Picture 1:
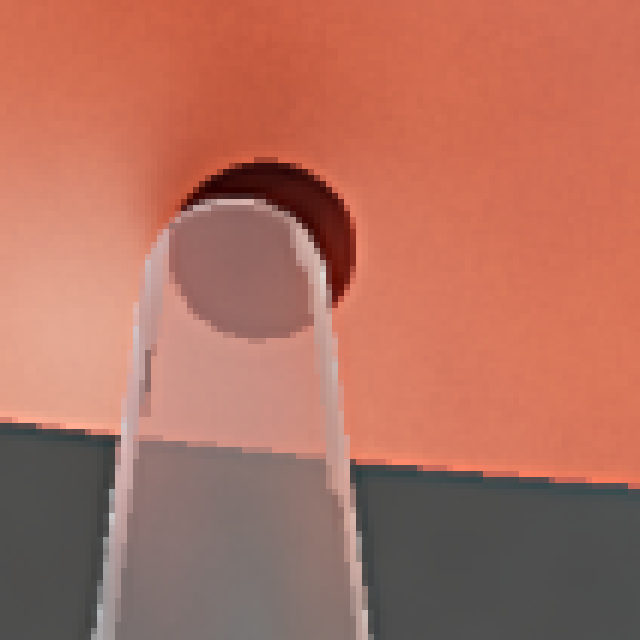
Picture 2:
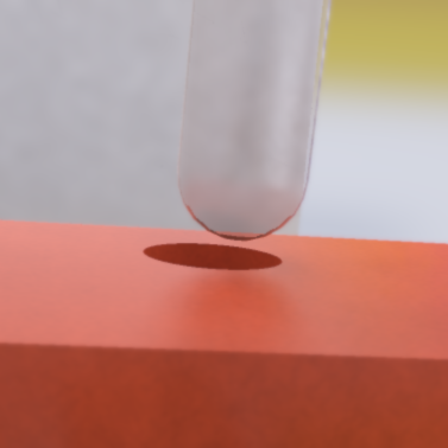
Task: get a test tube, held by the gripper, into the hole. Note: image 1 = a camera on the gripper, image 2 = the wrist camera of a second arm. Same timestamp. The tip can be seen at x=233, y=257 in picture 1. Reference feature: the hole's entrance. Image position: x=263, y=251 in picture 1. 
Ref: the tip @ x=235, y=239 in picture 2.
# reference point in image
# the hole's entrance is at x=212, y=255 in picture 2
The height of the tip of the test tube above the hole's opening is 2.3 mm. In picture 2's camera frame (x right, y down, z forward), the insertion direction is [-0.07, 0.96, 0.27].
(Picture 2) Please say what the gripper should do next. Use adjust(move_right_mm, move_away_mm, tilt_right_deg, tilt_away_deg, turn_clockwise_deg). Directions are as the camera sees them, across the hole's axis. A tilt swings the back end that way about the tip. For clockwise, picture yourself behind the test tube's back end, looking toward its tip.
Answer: adjust(-2.8, -0.6, -1, -4, 0)
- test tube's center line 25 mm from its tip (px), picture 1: x=233, y=371
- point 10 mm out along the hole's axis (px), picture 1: x=269, y=286
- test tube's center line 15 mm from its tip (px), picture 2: x=248, y=121
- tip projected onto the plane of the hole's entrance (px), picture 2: x=234, y=256
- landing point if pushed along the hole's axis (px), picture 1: x=233, y=250
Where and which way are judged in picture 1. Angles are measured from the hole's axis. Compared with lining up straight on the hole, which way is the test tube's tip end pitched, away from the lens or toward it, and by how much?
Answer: Toward the lens, 3°
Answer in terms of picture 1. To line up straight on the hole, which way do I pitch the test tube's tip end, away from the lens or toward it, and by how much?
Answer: Away from the lens, 3°
